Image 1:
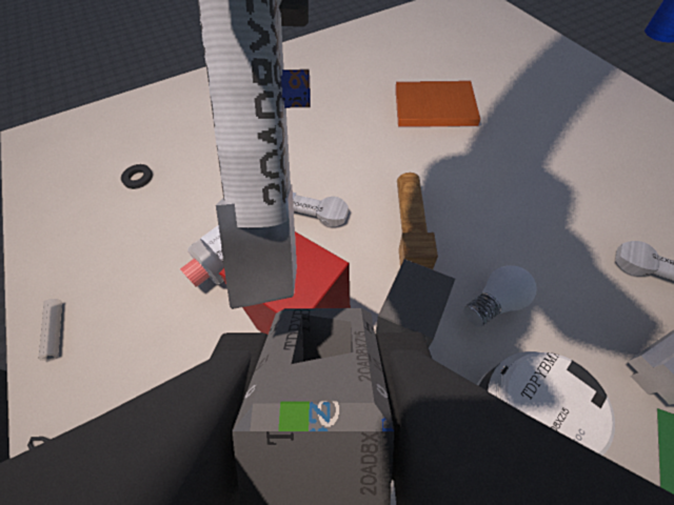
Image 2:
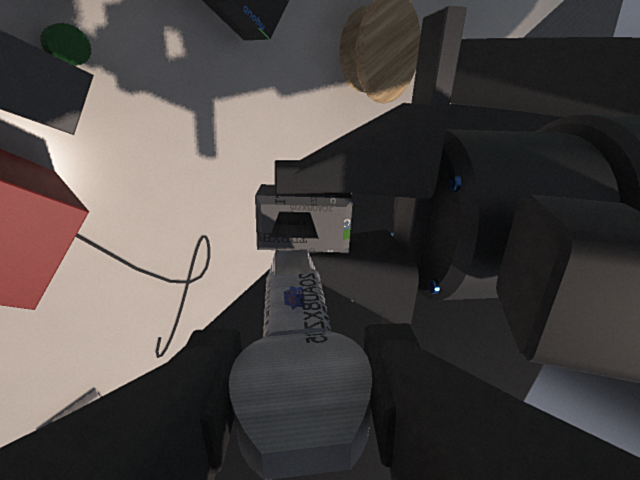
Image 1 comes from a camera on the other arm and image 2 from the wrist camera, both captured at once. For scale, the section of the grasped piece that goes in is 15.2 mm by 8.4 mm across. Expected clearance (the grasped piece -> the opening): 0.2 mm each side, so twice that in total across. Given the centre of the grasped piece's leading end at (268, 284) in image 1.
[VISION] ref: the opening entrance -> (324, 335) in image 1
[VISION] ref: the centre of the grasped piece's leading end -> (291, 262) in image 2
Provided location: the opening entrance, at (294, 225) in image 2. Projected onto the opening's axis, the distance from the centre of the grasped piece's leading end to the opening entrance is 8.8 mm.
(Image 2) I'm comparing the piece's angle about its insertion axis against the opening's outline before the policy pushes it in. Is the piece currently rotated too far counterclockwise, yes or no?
Yes.
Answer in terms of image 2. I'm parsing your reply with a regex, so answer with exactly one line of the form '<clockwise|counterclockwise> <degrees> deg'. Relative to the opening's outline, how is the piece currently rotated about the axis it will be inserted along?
counterclockwise 4 deg
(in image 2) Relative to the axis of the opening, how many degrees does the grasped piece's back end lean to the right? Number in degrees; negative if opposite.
+5
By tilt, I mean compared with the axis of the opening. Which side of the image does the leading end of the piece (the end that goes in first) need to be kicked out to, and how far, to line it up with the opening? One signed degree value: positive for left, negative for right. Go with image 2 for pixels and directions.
-5°
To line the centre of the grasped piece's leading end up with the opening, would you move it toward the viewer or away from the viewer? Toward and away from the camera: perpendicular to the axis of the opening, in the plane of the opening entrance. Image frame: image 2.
toward
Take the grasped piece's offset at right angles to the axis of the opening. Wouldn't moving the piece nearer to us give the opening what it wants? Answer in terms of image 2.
Yes
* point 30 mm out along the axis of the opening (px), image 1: (321, 140)
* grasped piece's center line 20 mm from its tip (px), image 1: (256, 150)
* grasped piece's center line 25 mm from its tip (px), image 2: (295, 311)
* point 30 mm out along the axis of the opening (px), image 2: (288, 271)
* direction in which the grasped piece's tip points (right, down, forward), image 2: [-0.11, -0.41, 0.91]
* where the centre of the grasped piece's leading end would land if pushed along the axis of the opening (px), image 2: (293, 249)
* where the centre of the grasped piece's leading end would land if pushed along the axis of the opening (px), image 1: (271, 335)
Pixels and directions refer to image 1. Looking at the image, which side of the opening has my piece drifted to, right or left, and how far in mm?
Left, 8.5 mm
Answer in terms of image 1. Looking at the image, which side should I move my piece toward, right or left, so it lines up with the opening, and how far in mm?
Right, 8.5 mm
